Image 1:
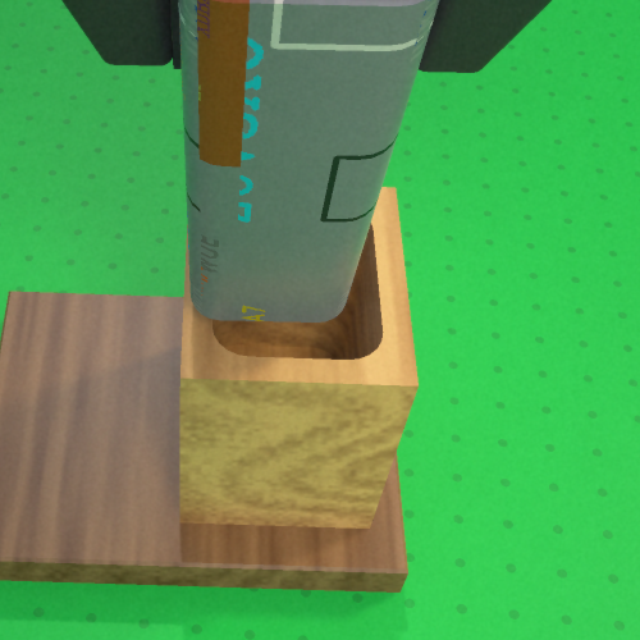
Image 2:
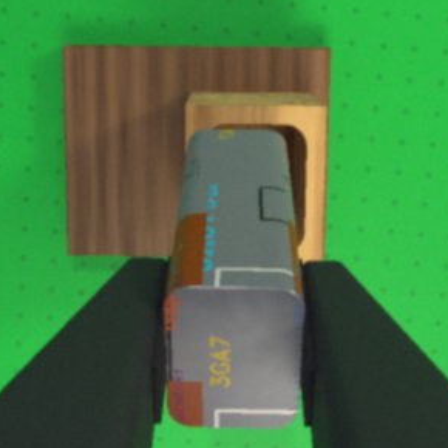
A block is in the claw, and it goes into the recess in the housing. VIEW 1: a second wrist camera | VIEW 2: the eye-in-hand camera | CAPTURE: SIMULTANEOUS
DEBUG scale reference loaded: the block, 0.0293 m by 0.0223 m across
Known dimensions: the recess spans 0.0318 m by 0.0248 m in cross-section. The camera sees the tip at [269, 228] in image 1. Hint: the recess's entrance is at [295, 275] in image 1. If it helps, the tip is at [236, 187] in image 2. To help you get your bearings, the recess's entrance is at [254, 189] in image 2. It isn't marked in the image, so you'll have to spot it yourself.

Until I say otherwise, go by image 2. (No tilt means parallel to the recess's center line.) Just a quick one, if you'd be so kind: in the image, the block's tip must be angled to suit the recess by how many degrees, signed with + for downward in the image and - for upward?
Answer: +17°
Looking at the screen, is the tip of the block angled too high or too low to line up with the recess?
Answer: Too high
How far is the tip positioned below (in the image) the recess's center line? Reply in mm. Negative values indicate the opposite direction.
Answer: -2
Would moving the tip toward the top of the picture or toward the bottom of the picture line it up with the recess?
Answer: down
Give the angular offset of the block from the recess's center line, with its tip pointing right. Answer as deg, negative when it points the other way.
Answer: 1
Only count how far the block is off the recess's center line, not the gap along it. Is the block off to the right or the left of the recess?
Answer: It's off to the left.
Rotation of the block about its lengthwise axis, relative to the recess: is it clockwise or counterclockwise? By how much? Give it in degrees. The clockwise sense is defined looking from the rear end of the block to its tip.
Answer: 0 degrees
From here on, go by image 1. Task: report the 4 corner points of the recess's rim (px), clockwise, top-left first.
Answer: [215, 199], [371, 205], [385, 361], [211, 355]
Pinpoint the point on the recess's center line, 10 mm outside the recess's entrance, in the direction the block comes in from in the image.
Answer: [303, 225]
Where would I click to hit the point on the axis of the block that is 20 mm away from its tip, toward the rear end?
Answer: [278, 146]
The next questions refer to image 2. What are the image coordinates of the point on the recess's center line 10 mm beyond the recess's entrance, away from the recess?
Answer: [256, 198]
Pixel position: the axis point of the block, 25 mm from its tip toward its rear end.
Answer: [235, 244]
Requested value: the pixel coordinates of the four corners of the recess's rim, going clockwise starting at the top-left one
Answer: [203, 123], [307, 124], [304, 254], [202, 253]
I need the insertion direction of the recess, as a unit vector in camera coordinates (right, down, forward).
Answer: [-0.01, -0.17, 0.99]
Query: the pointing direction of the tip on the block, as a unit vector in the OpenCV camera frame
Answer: [0.02, -0.45, 0.89]
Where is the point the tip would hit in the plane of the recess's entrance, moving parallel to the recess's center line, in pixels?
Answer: [235, 181]
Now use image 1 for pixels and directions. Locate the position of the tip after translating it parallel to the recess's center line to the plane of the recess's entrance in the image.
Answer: [265, 265]
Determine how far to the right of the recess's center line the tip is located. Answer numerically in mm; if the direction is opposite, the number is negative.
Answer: -5
